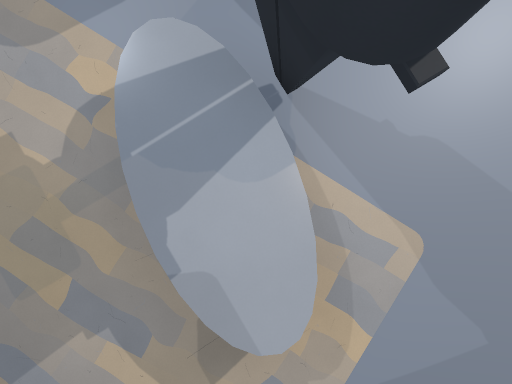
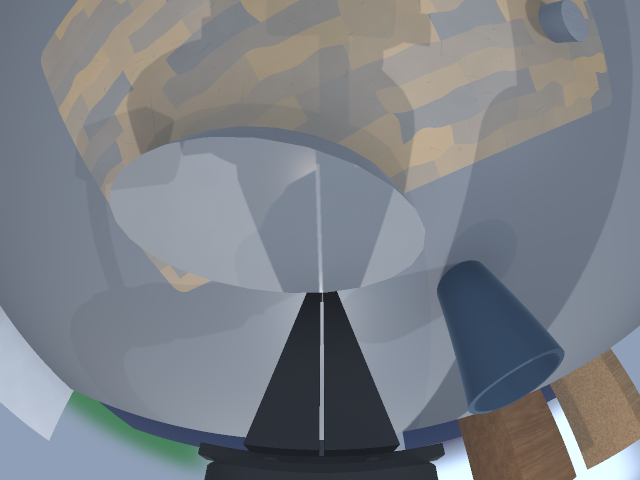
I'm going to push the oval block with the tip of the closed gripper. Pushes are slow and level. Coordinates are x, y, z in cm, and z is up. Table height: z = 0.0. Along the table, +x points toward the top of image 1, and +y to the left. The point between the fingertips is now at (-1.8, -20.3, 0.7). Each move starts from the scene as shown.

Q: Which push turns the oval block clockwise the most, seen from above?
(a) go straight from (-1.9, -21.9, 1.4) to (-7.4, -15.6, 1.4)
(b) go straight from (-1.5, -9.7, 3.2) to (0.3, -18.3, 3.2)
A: (b)

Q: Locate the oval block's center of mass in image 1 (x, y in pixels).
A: (219, 185)

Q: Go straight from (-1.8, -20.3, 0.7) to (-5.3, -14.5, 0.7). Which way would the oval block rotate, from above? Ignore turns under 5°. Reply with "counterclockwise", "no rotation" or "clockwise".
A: counterclockwise

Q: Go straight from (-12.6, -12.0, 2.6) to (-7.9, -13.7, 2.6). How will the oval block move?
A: It slides, and turns clockwise by about 10° (seen from above).

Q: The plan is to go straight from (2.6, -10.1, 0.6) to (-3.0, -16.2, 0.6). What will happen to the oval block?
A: It slides, and turns clockwise by about 15° (seen from above).

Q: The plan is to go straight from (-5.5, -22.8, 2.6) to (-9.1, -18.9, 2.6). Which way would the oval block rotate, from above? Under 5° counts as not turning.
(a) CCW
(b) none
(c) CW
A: c

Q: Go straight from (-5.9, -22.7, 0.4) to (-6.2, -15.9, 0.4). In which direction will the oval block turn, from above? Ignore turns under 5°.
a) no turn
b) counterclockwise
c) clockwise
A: b

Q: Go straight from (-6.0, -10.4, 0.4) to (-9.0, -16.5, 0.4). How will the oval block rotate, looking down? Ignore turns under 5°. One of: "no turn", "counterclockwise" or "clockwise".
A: counterclockwise

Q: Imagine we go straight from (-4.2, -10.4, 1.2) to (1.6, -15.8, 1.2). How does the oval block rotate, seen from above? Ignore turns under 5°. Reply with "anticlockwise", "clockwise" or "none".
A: clockwise
